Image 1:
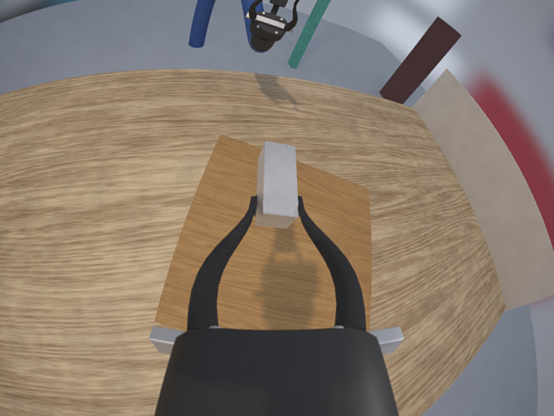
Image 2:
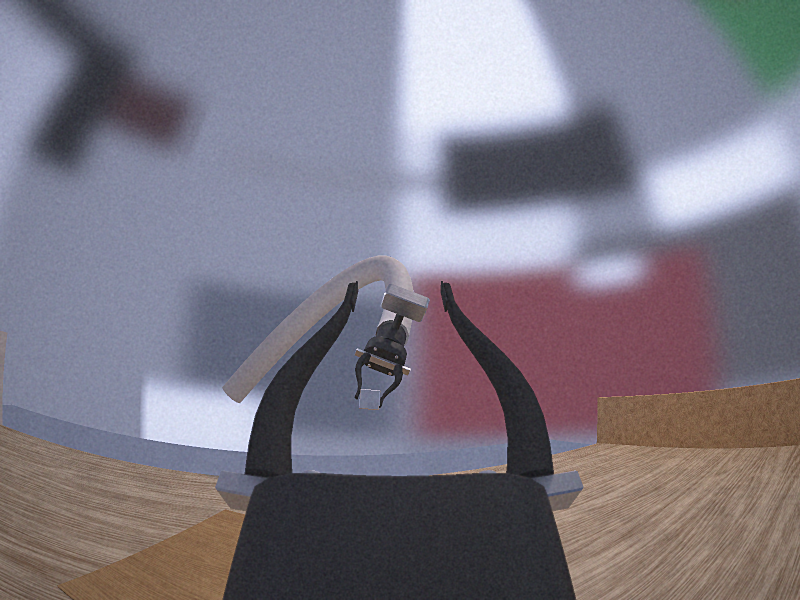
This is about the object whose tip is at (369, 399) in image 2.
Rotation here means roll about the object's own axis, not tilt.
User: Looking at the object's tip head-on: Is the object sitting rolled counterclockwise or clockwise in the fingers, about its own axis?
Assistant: Counterclockwise
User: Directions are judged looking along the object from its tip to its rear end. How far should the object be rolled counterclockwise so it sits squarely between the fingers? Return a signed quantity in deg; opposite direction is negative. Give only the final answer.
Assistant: -16
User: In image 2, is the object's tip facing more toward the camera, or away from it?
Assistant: Toward
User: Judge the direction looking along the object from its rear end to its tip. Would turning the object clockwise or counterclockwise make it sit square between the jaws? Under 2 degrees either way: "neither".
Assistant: Counterclockwise
